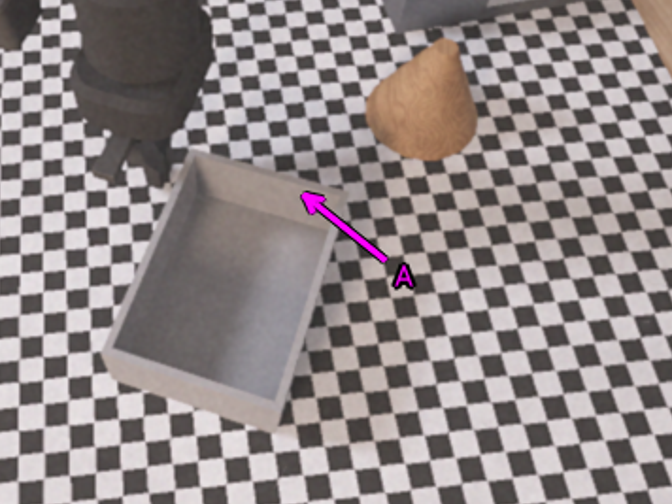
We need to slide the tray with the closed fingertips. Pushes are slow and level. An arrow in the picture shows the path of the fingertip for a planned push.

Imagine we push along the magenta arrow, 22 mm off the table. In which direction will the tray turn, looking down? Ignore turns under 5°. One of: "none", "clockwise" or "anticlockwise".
anticlockwise
